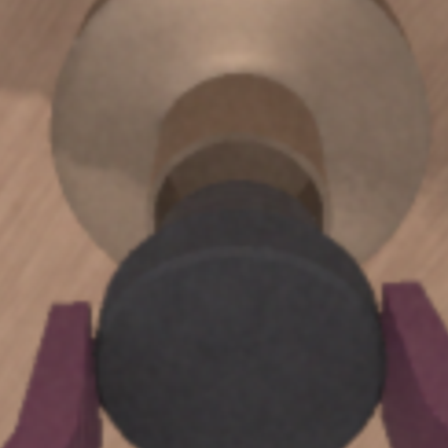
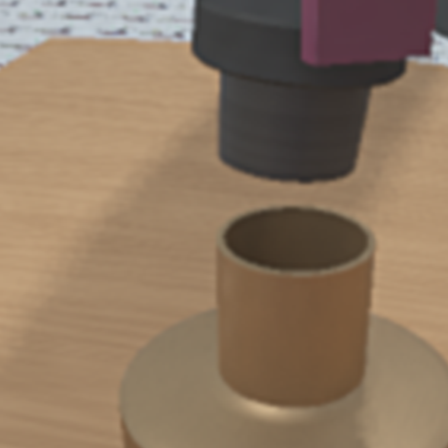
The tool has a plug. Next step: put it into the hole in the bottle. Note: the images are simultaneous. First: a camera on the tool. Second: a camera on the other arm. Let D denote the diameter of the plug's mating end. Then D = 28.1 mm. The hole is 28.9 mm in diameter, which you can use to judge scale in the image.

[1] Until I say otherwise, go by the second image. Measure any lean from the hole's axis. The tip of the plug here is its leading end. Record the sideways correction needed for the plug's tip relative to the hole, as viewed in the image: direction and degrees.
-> Right, 4.1°
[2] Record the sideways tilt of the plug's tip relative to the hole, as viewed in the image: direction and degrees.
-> Left, 4.1°
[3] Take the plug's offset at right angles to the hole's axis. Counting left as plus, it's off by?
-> 2.2 mm
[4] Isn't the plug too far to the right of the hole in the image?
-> No
